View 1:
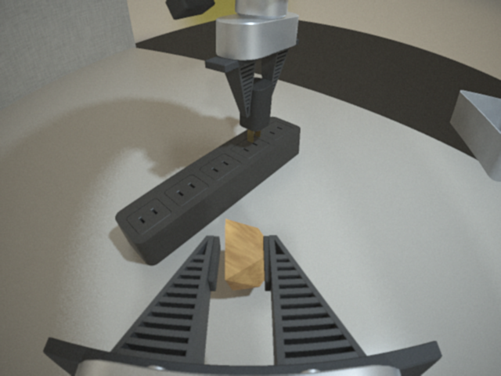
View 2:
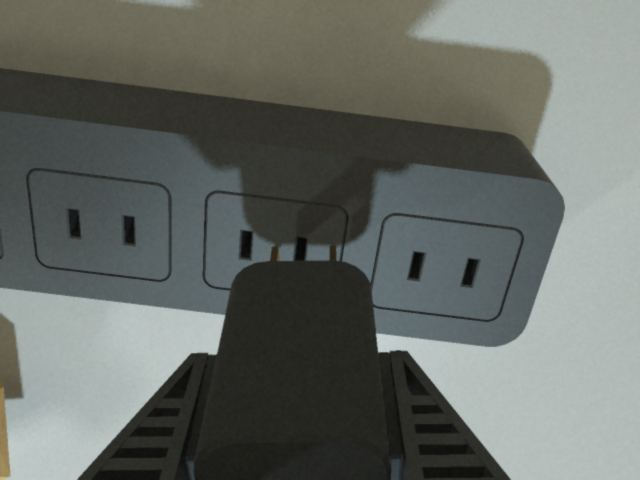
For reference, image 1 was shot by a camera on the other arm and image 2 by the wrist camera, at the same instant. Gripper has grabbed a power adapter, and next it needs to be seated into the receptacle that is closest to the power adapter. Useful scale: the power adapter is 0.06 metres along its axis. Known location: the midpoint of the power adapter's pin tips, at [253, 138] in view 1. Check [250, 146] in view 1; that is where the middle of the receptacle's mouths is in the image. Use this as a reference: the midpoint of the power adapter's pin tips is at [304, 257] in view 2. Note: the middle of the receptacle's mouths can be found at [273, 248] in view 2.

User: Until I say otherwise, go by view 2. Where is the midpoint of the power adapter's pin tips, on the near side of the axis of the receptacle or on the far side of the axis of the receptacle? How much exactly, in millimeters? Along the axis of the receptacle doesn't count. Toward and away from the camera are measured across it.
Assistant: Near side, 2.0 mm
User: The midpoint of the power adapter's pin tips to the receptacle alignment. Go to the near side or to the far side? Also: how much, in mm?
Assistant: Far side, 2.0 mm
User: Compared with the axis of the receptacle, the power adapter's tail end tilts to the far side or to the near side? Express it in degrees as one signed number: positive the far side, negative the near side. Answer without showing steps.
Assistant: 3.9
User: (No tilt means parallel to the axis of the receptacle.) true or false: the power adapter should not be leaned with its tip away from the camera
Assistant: false
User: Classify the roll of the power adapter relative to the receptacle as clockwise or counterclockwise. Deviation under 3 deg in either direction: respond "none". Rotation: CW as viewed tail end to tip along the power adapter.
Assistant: Counterclockwise
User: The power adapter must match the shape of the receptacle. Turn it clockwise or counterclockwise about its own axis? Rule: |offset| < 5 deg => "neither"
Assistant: Clockwise
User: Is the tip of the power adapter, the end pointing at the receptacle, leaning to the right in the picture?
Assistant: No
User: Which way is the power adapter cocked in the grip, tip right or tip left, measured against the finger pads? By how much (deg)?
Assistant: 0.0 deg
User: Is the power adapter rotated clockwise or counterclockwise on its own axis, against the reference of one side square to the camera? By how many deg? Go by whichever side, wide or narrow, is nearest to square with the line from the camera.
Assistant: Counterclockwise, 4.1 deg
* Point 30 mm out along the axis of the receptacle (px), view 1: [248, 120]
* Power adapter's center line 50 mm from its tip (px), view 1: [256, 93]
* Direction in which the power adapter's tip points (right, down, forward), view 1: [-0.04, 0.73, 0.69]
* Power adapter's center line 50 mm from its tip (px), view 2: [296, 437]
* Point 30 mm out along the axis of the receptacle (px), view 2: [255, 325]
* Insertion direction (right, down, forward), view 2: [0.04, -0.47, 0.88]
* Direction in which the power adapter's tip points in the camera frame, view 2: [0.00, -0.54, 0.84]
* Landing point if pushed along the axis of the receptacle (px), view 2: [305, 247]
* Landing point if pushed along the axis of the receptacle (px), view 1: [254, 142]
